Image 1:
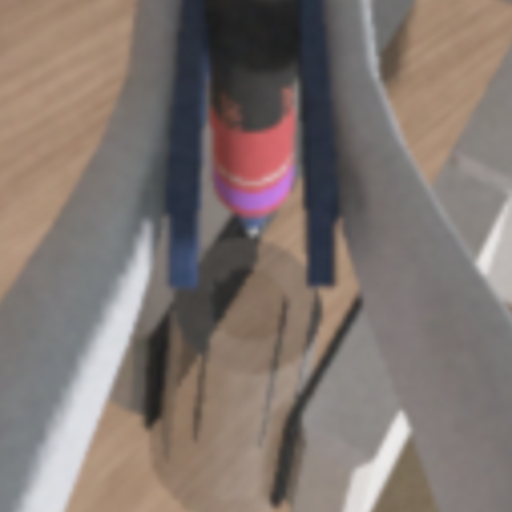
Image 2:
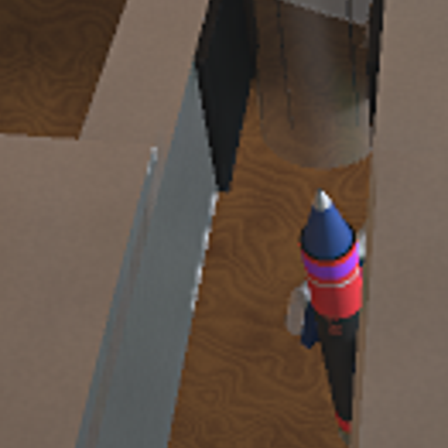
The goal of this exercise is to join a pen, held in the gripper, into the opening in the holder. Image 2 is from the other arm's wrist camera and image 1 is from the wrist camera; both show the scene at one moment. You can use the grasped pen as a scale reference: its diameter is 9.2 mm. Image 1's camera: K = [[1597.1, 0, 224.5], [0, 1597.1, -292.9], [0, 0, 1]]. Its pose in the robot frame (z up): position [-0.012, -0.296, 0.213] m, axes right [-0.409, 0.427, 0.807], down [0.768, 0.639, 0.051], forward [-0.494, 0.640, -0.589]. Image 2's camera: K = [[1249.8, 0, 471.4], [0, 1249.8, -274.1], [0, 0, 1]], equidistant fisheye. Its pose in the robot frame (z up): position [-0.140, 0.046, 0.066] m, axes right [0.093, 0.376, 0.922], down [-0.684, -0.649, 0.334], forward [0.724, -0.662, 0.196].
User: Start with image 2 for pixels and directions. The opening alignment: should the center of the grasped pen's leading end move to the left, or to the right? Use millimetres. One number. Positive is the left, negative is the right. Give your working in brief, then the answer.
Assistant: Leading end at (319, 190), opening at (324, 124)
Gap along the axis ≈ 12.7 mm
Pushed straight in, it lands at (313, 131)
Its miss has a component of 11.9 px to the left
Scale that way ≈ 6.79 px/mm
Offset = 11.9 / 6.79 = 1.8 mm
Answer: -1.8
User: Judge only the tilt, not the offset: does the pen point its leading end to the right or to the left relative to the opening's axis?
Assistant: left
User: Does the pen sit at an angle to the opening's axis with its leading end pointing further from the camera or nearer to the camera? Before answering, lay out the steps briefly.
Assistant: Leading end at (319, 190)
50 mm back along its center line: (344, 340)
If it were straight, that would be at (342, 379)
The difference has a component of 36.2 px further from the camera
At about 4.26 px/mm, that's 36.2 / 4.26 = 8.5 mm
Its back end leans asin(8.5 / 50) = 10° that way, so its leading end points nearer to the camera
Answer: nearer
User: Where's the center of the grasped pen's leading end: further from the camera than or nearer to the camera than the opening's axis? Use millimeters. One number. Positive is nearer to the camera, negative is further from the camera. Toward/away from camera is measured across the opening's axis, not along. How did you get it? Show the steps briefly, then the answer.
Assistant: Image 2: leading end at (319, 190), opening at (324, 124)
Image 1: leading end at (251, 231), opening at (248, 303)
Let g be the gap along the axis, d the offset away from image 2's camera, and s the offset to the right in image 2
s ≈ -1.8 mm
In image 2 it looks 10.2 mm out along the axis: 0.74 g - 0.67 d = 10.2
In image 1 it looks -0.9 mm across the axis (right is positive): -0.51 d + 0.86 s = -0.9
Solving: g = 12.6 mm, d = -1.3 mm
Answer: +1.3
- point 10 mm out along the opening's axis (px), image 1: (254, 259)
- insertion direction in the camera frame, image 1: [-0.08, 0.78, 0.62]
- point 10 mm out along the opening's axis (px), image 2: (329, 172)
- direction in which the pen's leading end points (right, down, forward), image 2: [0.00, -0.83, -0.56]
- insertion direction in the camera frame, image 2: [0.00, -0.91, -0.41]
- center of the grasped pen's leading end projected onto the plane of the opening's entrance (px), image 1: (243, 288)
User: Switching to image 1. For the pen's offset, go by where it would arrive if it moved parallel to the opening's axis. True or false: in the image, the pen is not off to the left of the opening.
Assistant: False
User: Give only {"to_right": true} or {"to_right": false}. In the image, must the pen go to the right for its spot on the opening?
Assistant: {"to_right": true}
